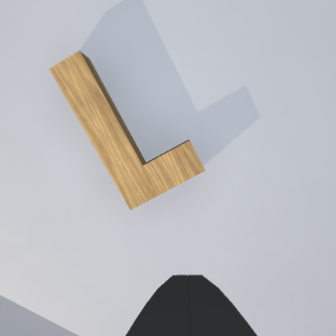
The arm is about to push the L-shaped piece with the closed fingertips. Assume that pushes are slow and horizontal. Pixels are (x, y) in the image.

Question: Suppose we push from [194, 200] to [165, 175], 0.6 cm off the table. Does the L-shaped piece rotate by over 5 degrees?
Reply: No.
